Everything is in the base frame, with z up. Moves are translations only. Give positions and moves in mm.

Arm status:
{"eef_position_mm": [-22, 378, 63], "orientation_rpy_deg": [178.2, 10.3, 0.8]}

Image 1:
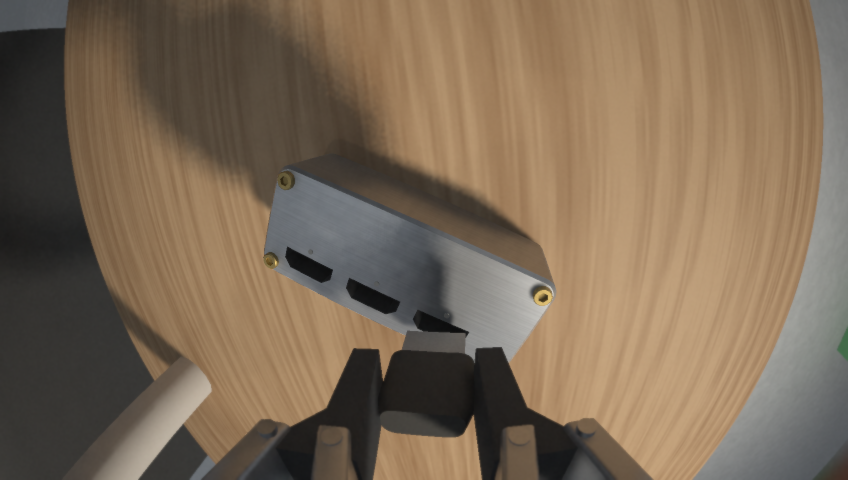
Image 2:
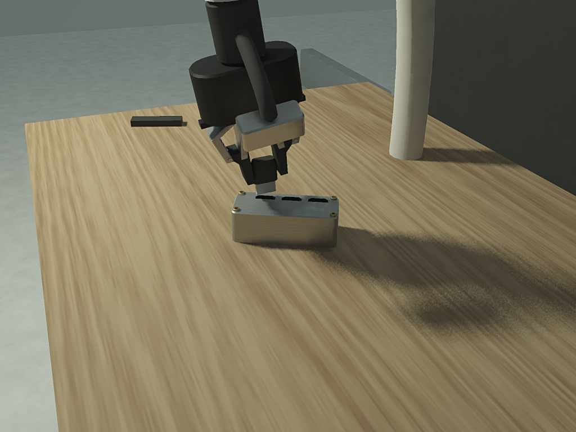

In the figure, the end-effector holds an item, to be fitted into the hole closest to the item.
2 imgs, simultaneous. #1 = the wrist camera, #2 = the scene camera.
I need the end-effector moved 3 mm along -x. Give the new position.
[-25, 378, 63]

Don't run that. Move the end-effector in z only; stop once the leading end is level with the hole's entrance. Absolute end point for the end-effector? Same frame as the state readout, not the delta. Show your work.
Now at [-22, 378, 63]
Move by [0, 0, -7]
x: -22 + 0 = -22
y: 378 + 0 = 378
z: 63 - 7 = 56
So: [-22, 378, 56]
